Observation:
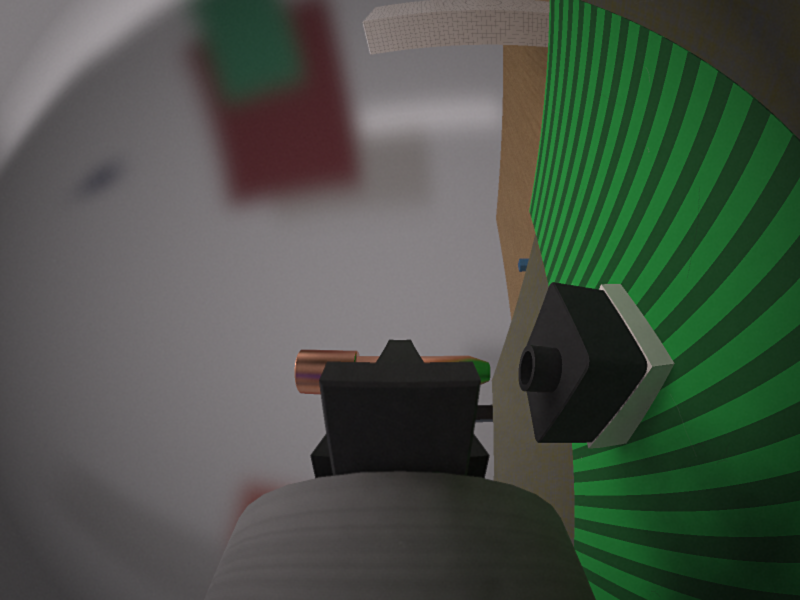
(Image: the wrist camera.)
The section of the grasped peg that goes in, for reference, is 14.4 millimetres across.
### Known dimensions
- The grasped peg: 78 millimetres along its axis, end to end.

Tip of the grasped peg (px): x=488, y=371
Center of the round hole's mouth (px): x=526, y=368
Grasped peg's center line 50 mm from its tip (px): x=367, y=373
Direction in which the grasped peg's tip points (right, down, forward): [1.00, 0.00, 0.00]
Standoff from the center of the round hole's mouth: 18 mm
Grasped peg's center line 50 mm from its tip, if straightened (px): x=368, y=357
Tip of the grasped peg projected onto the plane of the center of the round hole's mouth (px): x=528, y=375
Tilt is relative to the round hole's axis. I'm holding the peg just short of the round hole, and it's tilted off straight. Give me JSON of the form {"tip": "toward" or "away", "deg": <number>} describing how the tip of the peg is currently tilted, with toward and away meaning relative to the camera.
{"tip": "away", "deg": 2}
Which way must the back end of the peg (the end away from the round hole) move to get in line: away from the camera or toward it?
Away from the camera
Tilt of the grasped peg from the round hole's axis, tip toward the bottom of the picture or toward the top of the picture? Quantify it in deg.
Up, 8 deg
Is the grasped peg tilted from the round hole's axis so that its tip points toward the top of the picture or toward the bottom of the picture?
Up
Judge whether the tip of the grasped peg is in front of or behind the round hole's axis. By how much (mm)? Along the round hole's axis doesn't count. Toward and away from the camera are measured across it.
In front, 4 mm
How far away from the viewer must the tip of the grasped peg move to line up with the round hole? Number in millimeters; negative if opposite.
4
